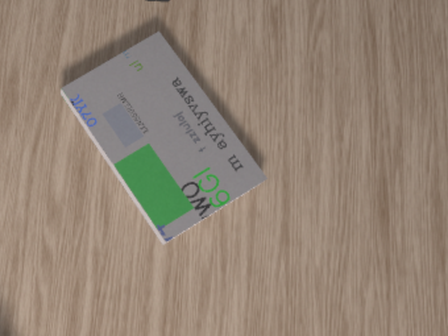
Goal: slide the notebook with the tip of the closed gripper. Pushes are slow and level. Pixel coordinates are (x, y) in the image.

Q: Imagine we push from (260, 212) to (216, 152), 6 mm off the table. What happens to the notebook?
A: It slides, and turns counterclockwise by about 15° (seen from above).
